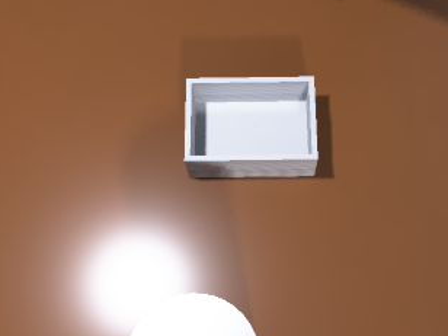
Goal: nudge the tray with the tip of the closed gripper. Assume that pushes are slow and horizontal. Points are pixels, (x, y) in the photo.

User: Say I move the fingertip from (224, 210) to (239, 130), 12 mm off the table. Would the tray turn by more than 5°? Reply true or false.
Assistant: true
